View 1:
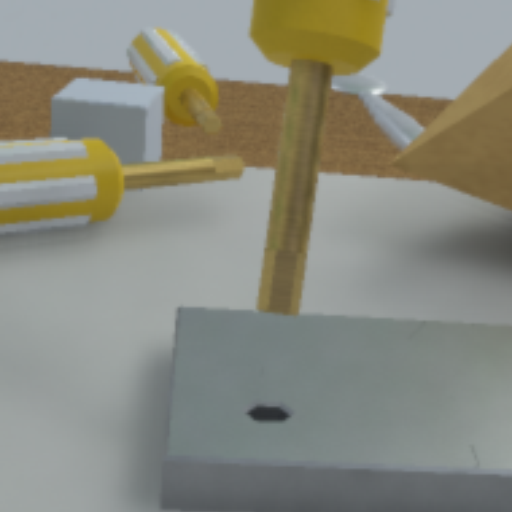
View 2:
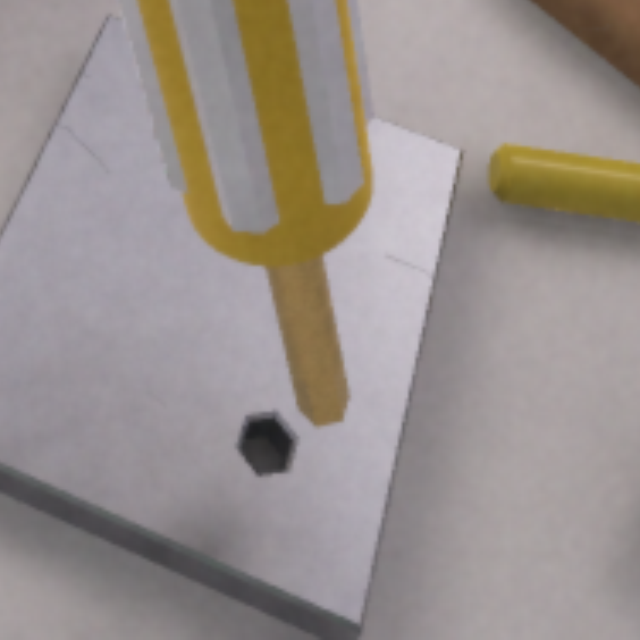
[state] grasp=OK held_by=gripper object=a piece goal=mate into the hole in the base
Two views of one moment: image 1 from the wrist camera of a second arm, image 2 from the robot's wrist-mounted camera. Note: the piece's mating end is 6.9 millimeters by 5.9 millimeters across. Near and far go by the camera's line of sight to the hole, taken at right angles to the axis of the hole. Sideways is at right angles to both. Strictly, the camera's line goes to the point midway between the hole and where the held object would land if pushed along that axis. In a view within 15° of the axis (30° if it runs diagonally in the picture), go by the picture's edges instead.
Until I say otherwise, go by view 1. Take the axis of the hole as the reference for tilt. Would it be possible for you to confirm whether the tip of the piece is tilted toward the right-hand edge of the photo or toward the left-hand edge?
It is tilted toward the left-hand edge.
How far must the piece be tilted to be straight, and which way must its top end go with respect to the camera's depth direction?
20 degrees, top end toward the camera
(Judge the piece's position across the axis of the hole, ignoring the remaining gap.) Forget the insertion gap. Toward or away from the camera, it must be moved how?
Away from the camera
